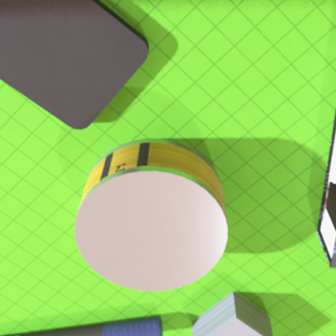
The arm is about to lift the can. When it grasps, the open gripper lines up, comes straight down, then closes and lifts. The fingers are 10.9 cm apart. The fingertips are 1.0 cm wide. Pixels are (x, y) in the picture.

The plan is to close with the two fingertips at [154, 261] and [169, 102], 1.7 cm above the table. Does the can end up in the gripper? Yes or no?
No
